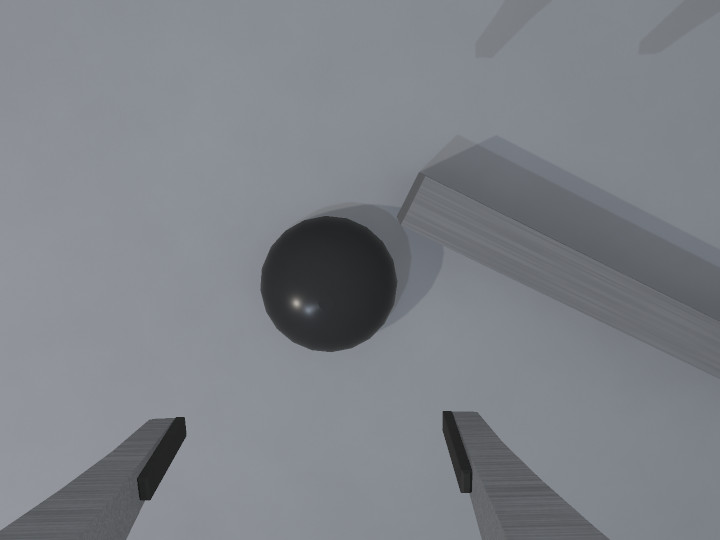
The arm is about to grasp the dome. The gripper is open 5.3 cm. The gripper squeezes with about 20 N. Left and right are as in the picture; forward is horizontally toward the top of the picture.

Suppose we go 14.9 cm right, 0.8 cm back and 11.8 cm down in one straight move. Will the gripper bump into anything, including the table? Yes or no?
Yes
